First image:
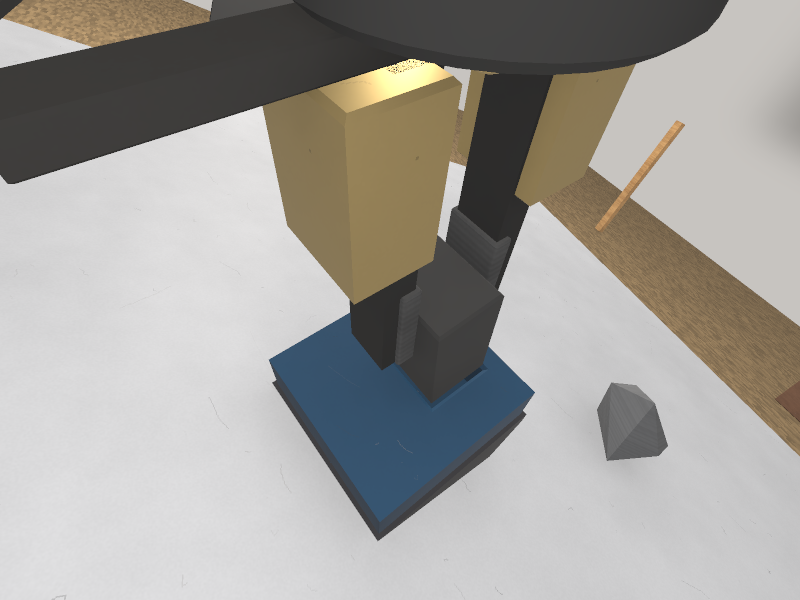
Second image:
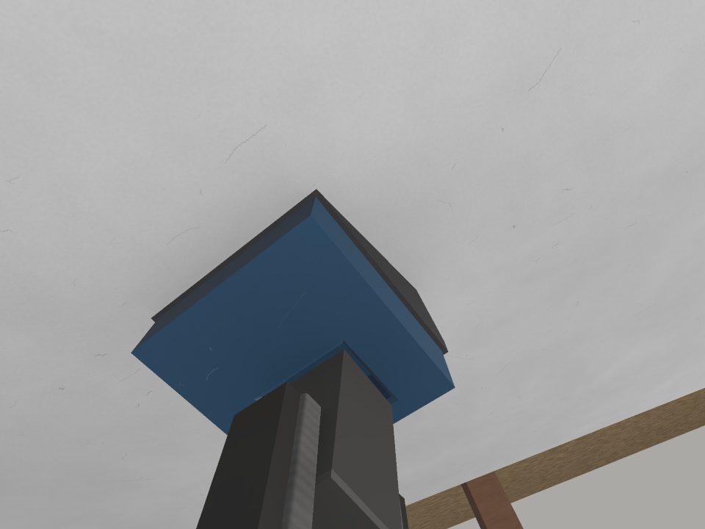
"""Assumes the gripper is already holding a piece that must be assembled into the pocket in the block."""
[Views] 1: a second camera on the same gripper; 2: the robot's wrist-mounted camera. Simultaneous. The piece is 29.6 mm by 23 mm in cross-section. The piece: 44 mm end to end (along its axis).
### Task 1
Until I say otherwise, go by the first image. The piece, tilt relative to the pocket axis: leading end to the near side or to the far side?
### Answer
far side

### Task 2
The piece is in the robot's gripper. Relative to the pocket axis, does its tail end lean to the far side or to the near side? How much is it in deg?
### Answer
3.6° to the near side

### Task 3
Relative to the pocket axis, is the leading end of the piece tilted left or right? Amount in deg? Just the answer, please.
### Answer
3.0° right

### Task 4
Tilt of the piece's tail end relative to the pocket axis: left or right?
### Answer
left

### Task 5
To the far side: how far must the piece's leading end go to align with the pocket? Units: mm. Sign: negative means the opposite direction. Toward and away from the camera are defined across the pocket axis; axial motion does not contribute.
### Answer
0
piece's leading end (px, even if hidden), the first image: (429, 353)
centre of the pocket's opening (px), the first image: (429, 355)
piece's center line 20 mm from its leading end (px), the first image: (432, 324)
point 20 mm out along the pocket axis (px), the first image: (436, 324)
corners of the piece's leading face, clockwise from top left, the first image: (382, 342), (427, 311), (478, 365), (431, 401)
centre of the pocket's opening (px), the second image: (326, 399)
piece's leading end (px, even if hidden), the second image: (327, 401)
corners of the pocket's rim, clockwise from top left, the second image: (261, 399), (342, 345), (392, 399), (312, 447)
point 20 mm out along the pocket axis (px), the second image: (323, 454)
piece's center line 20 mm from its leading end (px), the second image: (320, 452)
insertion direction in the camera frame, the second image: [-0.01, -0.39, 0.92]
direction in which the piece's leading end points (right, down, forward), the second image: [0.03, -0.33, 0.94]
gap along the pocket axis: 1 mm
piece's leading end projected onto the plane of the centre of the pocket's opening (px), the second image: (327, 399)
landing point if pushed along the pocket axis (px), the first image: (429, 355)
